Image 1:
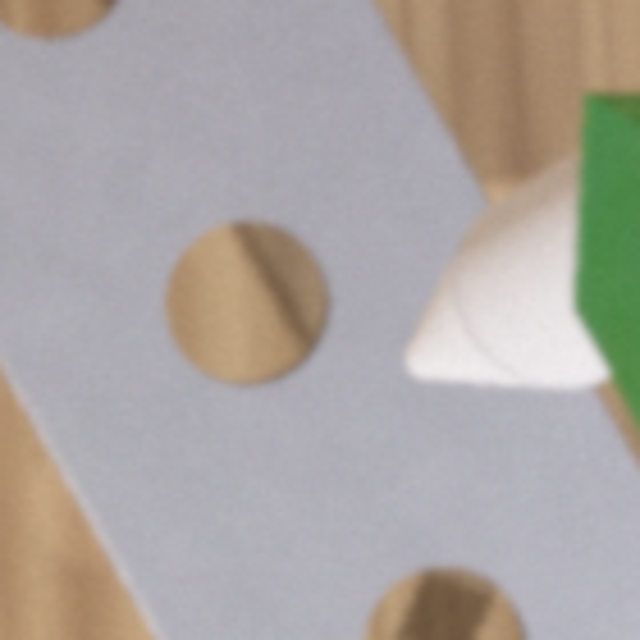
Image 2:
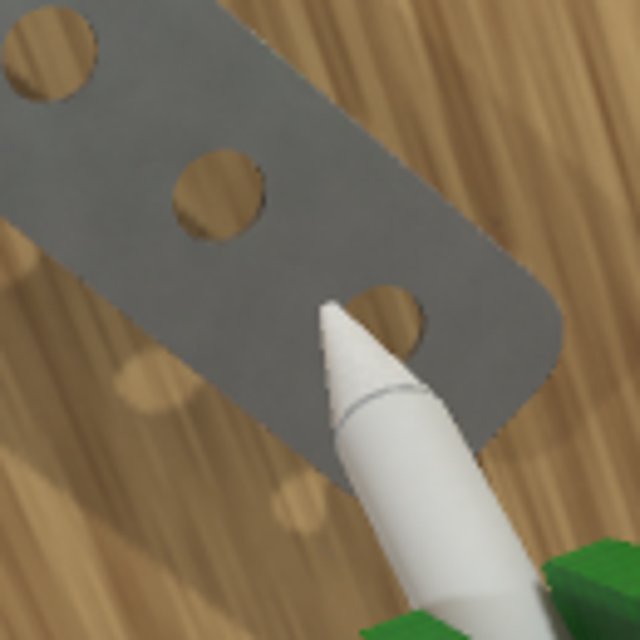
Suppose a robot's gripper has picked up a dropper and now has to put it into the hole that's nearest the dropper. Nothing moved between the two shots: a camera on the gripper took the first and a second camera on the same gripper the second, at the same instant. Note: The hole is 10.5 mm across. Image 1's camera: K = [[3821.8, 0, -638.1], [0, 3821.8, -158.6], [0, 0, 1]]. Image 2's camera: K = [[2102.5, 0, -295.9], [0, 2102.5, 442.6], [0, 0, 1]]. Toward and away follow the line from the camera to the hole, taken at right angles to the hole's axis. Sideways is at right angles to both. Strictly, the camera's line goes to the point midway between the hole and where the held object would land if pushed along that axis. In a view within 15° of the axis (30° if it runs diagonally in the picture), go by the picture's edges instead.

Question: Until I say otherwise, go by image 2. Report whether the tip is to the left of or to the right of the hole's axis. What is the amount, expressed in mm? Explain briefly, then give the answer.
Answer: Tip at (329, 311), hole at (220, 197)
Gap along the axis ≈ 36.2 mm
Pushed straight in, it lands at (216, 216)
Its miss has a component of 2.1 px to the left
Scale that way ≈ 8.95 px/mm
Offset = 2.1 / 8.95 = 0.2 mm
Answer: left, 0.2 mm
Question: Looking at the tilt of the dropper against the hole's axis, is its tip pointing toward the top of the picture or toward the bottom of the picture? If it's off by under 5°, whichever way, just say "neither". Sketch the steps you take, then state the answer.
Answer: Tip at (329, 311)
30 mm back along its center line: (442, 530)
If it were straight, that would be at (457, 418)
The difference has a component of 122.2 px toward the bottom of the picture
At about 11.5 px/mm, that's 122.2 / 11.5 = 10.6 mm
Its tail end leans asin(10.6 / 30) = 21° that way, so its tip points toward the top of the picture
Answer: up
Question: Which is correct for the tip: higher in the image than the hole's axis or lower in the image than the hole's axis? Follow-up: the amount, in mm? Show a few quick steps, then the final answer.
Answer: Tip at (329, 311), hole at (220, 197)
Gap along the axis ≈ 36.2 mm
Pushed straight in, it lands at (216, 216)
Its miss has a component of 19.3 px toward the bottom of the picture
Scale that way ≈ 8.93 px/mm
Offset = 19.3 / 8.93 = 2.2 mm
Answer: lower, 2.2 mm
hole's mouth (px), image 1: (247, 303)
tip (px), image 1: (423, 358)
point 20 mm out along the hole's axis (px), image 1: (327, 350)
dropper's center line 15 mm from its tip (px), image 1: (532, 299)
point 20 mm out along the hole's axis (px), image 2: (278, 244)
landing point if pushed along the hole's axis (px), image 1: (263, 272)
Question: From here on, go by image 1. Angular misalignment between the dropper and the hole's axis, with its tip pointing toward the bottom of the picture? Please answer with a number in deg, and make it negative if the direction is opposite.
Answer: 20
